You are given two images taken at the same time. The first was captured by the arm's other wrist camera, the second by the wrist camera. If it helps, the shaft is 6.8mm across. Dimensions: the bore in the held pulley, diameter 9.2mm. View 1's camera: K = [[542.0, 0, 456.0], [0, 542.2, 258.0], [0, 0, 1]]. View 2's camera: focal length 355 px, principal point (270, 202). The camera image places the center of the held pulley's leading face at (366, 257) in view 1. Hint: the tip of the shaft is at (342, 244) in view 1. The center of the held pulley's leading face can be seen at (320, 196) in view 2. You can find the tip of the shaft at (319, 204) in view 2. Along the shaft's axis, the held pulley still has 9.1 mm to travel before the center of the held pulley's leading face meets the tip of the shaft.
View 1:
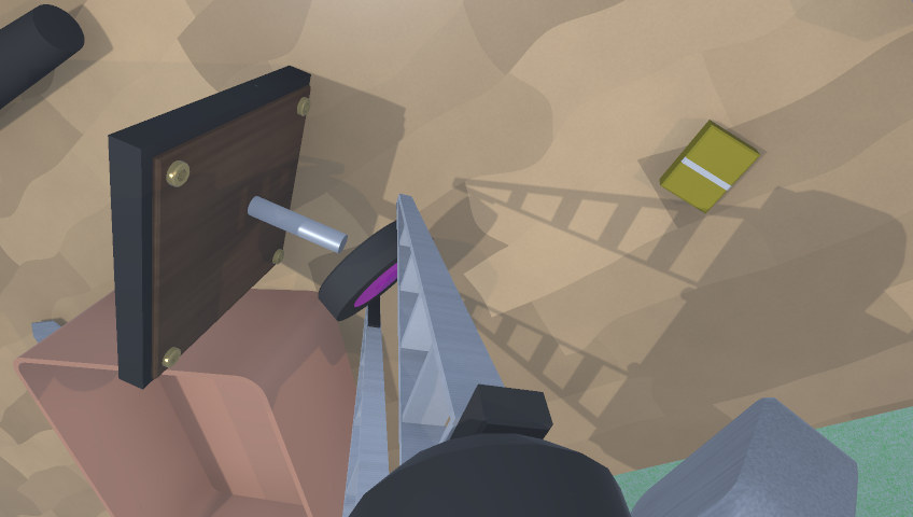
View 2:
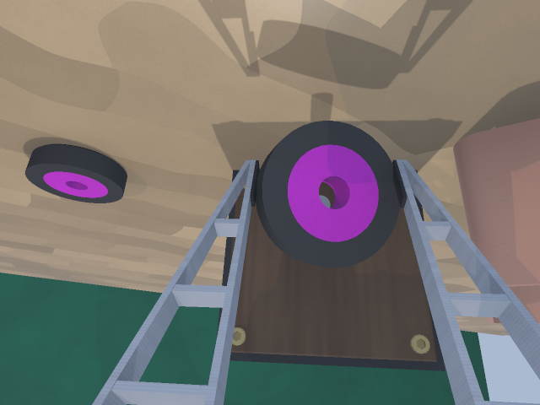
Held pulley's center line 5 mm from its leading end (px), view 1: (376, 268)
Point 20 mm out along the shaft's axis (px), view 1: (398, 268)
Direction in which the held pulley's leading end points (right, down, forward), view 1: [-0.66, -0.74, 0.10]
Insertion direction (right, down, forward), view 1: [-0.92, -0.39, 0.04]
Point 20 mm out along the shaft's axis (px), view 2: (323, 175)
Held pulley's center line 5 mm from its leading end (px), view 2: (327, 194)
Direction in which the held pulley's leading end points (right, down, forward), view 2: [-0.23, 0.10, 0.97]
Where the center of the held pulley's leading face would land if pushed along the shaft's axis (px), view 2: (319, 208)
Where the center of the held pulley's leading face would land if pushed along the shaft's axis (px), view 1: (341, 246)
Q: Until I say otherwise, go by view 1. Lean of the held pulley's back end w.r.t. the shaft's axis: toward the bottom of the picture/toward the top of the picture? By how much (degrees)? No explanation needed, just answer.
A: Down, 25°
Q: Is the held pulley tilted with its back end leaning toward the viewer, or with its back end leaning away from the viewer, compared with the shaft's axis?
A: Toward
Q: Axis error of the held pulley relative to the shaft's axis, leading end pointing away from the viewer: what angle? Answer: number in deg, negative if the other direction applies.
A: 2
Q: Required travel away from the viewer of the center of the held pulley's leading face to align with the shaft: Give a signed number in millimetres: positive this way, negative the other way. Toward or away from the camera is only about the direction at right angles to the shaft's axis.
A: 1.2
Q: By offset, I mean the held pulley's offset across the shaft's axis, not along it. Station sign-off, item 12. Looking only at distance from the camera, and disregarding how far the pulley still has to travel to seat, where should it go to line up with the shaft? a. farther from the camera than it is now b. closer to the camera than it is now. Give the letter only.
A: a
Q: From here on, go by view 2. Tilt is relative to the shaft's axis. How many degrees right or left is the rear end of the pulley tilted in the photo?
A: 21° right.
